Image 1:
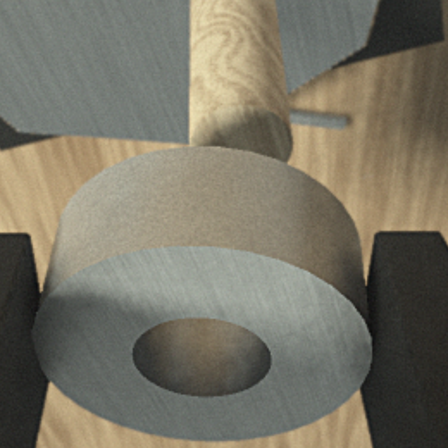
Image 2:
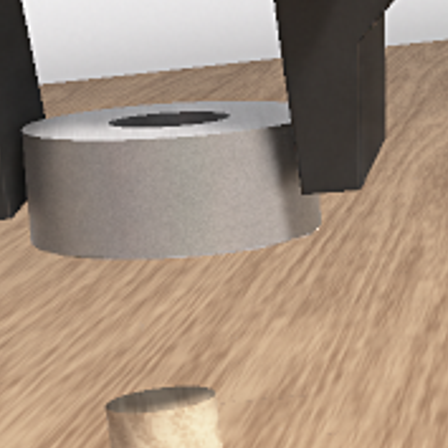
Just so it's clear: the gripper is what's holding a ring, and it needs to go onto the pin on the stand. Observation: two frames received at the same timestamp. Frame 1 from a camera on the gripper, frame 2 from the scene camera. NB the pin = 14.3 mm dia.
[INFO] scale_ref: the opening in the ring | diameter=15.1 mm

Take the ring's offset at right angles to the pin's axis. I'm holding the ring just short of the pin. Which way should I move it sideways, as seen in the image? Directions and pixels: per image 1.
Right.

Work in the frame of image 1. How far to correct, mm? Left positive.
-5 mm

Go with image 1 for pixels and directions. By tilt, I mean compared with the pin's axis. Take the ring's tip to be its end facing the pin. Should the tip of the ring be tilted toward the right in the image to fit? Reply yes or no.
no

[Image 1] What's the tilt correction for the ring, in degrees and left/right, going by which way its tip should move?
4° left
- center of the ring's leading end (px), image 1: x=208, y=262
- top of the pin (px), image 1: x=241, y=147
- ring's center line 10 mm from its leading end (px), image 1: x=203, y=329
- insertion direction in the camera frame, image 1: [-0.02, -0.76, 0.65]
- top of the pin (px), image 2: x=160, y=399
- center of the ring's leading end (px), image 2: x=176, y=233
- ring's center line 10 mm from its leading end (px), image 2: x=171, y=152
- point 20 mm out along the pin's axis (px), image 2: x=140, y=244
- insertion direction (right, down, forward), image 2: [0.12, 0.95, 0.27]
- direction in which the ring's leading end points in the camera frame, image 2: [0.06, 0.95, 0.29]
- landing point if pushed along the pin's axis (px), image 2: x=196, y=397
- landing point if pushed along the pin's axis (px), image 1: x=206, y=146

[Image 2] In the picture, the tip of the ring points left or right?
left

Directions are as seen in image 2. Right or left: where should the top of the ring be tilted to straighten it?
left
